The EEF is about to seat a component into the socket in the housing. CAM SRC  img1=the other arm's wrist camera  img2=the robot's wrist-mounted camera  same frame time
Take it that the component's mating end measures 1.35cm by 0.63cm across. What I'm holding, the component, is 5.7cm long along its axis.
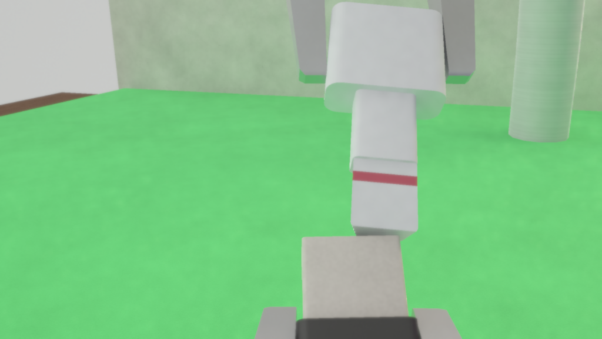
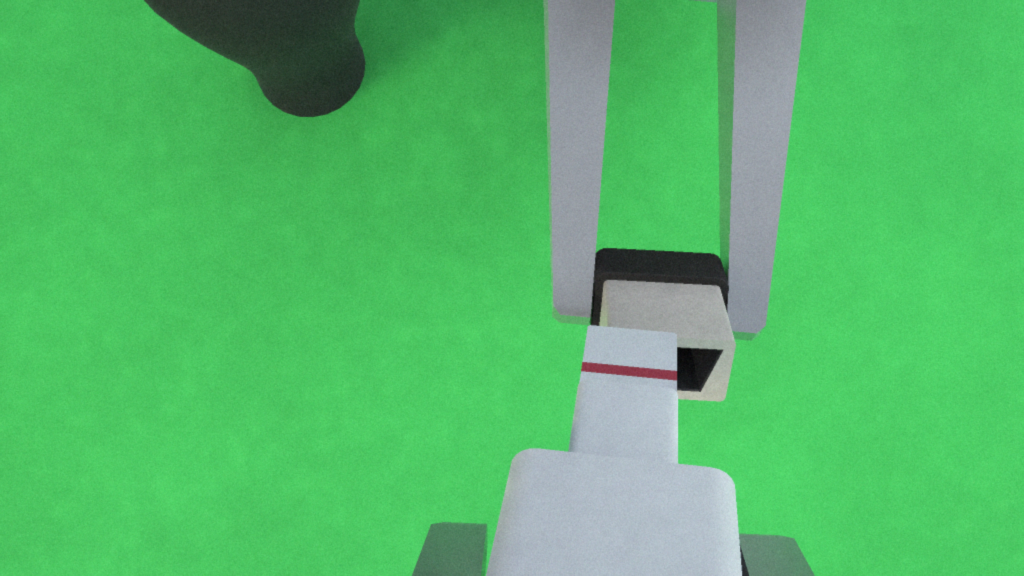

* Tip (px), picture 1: (381, 233)
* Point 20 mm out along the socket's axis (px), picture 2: (681, 454)

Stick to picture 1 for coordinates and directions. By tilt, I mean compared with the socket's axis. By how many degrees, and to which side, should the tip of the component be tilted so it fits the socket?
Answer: 6° to the right

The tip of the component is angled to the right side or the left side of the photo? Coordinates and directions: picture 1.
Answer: It is angled to the left side.
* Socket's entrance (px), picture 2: (667, 368)

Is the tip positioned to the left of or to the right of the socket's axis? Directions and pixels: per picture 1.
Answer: Right
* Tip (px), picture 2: (630, 345)
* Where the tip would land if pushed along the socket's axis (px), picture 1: (382, 237)

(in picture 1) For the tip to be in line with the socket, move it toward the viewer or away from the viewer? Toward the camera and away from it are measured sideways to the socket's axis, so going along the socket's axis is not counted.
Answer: Away

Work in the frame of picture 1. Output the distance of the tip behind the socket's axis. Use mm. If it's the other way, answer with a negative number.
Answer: -3.8

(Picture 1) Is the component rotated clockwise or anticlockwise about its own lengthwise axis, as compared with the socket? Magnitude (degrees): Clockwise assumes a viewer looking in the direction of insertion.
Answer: 2 deg anticlockwise
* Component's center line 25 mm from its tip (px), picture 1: (383, 129)
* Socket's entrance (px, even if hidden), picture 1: (348, 246)
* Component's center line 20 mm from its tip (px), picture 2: (624, 428)
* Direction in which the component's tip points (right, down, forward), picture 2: [0.15, -0.51, 0.85]
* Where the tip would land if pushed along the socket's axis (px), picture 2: (630, 341)
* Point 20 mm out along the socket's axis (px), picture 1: (343, 162)
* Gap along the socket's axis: 0.8 mm

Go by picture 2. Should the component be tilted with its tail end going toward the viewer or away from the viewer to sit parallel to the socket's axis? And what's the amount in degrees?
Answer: 2 deg away

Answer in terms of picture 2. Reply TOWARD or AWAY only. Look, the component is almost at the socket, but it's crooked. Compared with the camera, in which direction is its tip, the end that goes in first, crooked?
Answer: AWAY
